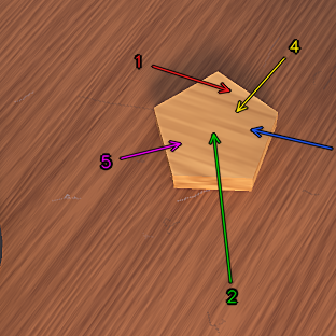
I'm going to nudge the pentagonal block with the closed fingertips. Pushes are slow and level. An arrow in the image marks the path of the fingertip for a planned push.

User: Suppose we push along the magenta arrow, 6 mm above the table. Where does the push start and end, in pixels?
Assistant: From (121, 158) to (179, 144)

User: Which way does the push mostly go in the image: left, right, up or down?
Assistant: right

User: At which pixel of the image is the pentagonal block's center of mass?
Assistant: (215, 135)

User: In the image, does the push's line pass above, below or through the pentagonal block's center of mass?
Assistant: Through it

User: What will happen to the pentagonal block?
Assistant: It slides along with almost no turn.
